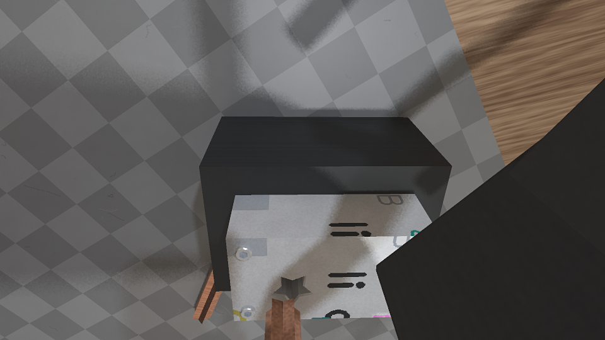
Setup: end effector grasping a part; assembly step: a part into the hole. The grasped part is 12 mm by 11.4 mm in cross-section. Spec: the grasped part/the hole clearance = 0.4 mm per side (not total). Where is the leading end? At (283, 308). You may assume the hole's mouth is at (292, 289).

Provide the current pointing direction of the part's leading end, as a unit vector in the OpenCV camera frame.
[-0.05, -0.47, 0.88]
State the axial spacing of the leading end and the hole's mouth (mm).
4 mm
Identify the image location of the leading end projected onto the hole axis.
(292, 299)
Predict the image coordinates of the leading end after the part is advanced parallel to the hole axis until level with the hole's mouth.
(283, 298)
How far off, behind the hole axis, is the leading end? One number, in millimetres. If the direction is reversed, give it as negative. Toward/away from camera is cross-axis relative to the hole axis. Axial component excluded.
+4
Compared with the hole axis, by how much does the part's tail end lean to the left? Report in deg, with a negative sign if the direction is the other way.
0.0
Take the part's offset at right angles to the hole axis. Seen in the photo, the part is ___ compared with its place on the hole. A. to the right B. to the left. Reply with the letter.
B
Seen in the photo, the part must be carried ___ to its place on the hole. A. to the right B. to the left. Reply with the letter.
A
